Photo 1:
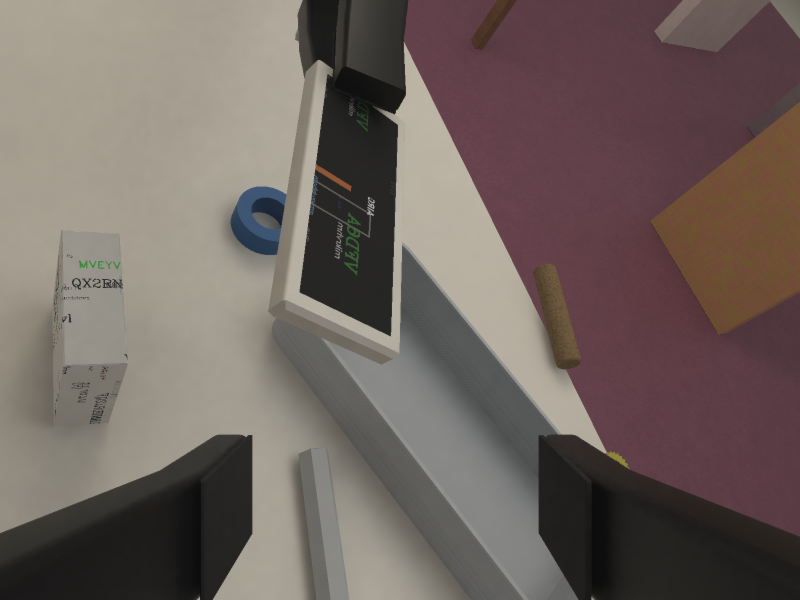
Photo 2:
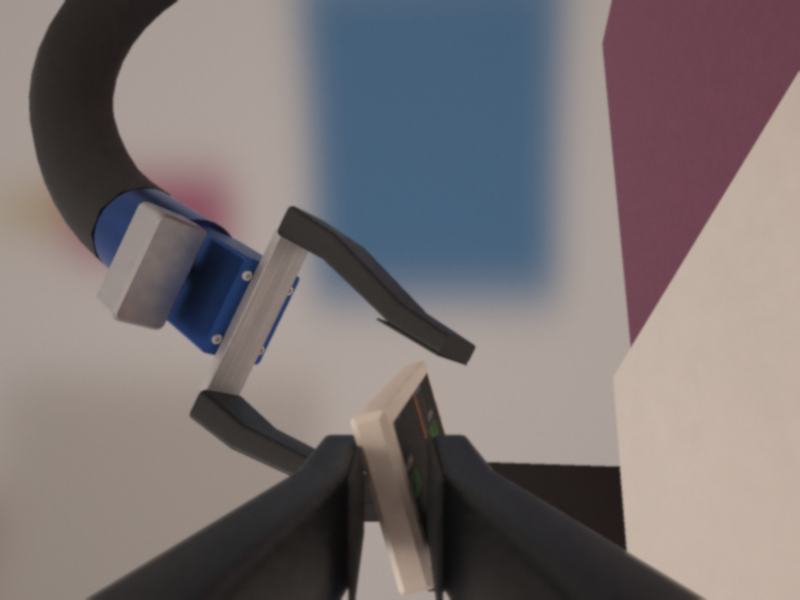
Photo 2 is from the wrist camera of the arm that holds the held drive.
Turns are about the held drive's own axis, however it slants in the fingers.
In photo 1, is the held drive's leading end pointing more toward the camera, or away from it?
Toward
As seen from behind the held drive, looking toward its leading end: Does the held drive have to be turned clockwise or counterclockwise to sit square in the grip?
Clockwise
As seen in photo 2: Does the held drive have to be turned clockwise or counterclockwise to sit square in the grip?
Clockwise
